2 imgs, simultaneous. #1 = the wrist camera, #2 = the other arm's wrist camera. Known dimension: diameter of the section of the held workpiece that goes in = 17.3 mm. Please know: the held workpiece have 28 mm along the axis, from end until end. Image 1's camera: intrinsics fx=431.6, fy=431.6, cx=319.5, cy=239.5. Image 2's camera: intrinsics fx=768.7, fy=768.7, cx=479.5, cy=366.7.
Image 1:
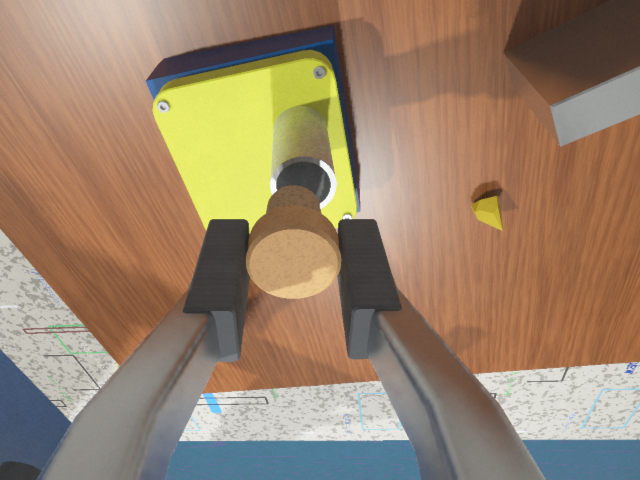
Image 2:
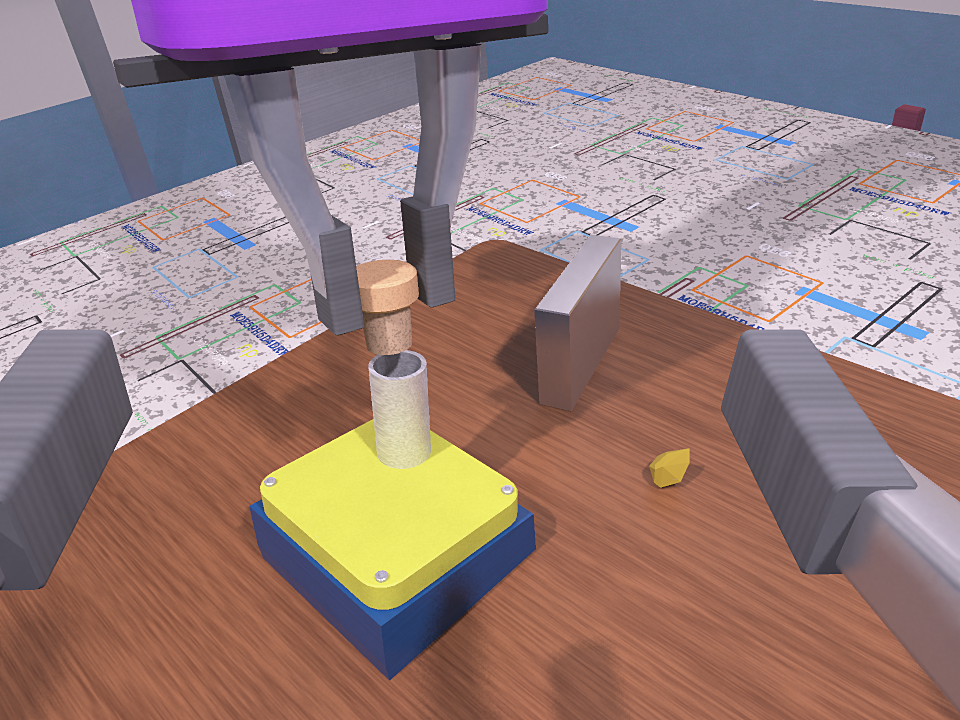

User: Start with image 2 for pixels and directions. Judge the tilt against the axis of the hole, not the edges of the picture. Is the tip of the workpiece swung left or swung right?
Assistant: It's swung right.

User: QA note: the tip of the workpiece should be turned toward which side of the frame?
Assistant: Left

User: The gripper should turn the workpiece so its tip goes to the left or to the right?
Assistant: So the tip goes to the left.

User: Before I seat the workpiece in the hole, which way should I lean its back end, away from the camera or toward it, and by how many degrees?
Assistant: Toward the camera, by 3 degrees.

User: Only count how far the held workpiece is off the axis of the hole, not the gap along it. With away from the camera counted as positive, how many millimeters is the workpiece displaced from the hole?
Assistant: -3.0 mm

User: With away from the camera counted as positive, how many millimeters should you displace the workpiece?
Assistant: 3.0 mm

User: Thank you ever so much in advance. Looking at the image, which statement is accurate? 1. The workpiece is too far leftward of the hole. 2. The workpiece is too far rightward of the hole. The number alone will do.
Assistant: 1
